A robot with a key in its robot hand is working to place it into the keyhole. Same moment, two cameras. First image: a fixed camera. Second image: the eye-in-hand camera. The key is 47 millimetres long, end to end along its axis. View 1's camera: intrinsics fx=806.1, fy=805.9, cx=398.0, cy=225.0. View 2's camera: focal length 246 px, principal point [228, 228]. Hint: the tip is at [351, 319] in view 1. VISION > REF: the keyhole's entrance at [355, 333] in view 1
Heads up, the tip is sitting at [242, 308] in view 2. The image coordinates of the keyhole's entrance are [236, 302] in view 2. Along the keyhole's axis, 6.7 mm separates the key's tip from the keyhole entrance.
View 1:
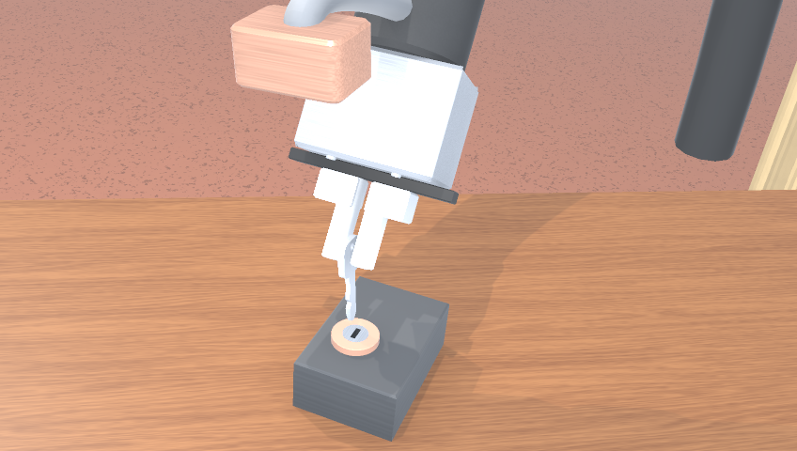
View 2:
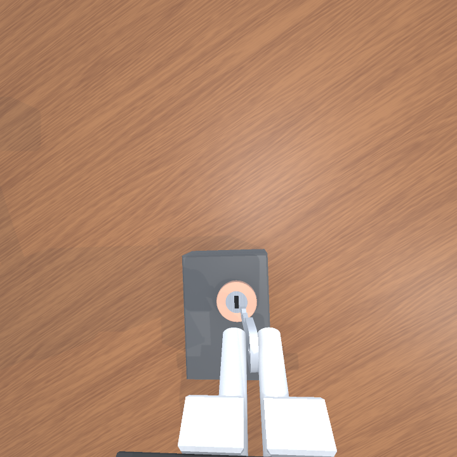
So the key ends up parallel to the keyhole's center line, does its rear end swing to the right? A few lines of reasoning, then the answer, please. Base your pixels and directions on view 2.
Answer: Tip at [242, 308]
30 mm back along its center line: [249, 334]
If it were straight, that would be at [241, 329]
The difference has a component of 8.5 px to the right
At about 2.11 px/mm, that's 8.5 / 2.11 = 4.0 mm
Its rear end leans asin(4.0 / 30) = 8° that way, so its tip points to the left
Answer: no
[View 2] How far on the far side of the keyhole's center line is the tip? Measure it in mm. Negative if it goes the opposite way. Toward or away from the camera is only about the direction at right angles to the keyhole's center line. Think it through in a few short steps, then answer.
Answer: View 2: tip at [242, 308], keyhole at [236, 302]
View 1: tip at [351, 319], keyhole at [355, 333]
Let g be the gap along the axis, d the offset away from view 2's camera, and s the offset to the right in view 2
s ≈ 4.0 mm
In view 2 it looks 3.1 mm out along the axis: 0.3 g + 0.95 d - 0.04 s = 3.1
In view 1 it looks 7.1 mm out along the axis: 0.75 g + 0.57 d + 0.32 s = 7.1
Solving: g = 6.8 mm, d = 1.3 mm
Answer: +1.3
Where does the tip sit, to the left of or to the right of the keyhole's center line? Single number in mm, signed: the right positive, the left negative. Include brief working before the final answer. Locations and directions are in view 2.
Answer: Tip at [242, 308], keyhole at [236, 302]
Gap along the axis ≈ 6.7 mm
Pushed straight in, it lands at [242, 304]
Its miss has a component of 6.4 px to the right
Scale that way ≈ 1.6 px/mm
Offset = 6.4 / 1.6 = 4.0 mm
Answer: +4.0
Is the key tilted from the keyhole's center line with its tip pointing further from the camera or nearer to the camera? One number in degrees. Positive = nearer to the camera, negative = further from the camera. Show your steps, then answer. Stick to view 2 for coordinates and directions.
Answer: If it were straight, the key would be seen about 19° from end-on
It's seen about 24° from end-on
Its rear end leans 24 - 19 = 5° further from the camera, so its tip points nearer to the camera
Answer: +5
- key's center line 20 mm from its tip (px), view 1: [350, 286]
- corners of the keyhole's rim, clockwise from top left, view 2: [234, 295], [238, 295], [238, 308], [234, 308]
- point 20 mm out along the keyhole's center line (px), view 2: [234, 313]
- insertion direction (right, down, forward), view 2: [0.08, -0.01, 1.00]
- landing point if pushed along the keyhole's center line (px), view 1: [350, 329]
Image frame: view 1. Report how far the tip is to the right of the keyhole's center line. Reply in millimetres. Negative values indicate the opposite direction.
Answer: -2.8
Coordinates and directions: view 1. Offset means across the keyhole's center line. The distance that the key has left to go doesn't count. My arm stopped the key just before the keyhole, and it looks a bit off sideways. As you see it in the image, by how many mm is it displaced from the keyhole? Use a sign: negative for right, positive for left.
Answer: +2.8 mm
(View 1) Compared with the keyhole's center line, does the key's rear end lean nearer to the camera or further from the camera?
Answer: further
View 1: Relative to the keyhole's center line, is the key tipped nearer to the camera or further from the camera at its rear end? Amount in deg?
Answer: 7° further
